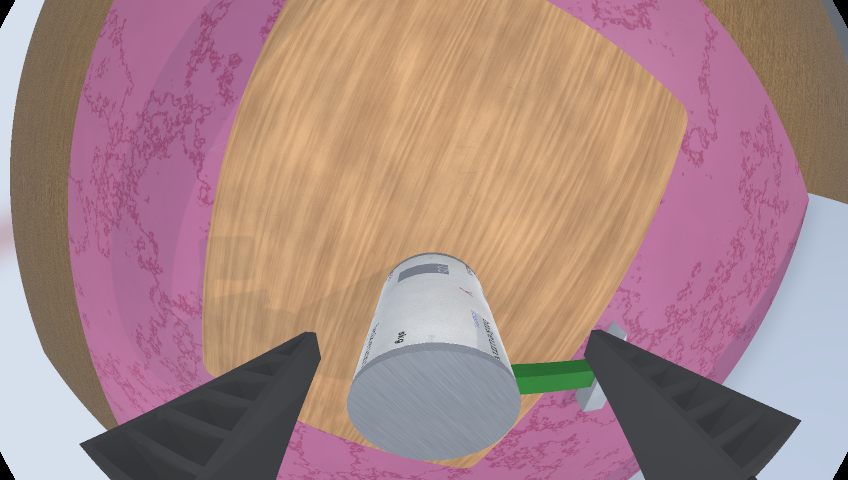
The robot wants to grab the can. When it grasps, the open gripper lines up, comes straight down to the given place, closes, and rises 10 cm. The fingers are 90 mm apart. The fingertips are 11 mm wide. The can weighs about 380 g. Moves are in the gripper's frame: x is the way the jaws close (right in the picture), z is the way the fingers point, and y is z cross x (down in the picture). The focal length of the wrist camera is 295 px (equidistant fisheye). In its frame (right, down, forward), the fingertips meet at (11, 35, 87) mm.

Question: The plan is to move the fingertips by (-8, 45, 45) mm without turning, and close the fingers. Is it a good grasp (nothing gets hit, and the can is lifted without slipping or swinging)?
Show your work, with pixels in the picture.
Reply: Open fingertips: (345, 362) and (515, 363)
Their height above the table: 74 mm
Way in: clear.
The fingers overlap it by 36 mm from their tips.
Width at the pads: 73 mm
Once gripped, the pads press on it head-on.
Weight: about 380 g
Center of mass: (433, 343), 1 mm horizontally from the middle of where it's gripped
The pads can hold that.
Answer: Yes

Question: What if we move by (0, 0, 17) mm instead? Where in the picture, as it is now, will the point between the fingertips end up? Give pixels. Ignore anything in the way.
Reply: (454, 323)

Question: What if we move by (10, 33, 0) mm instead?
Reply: (478, 417)

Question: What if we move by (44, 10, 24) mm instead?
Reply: (554, 331)

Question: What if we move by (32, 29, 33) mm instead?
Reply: (515, 355)
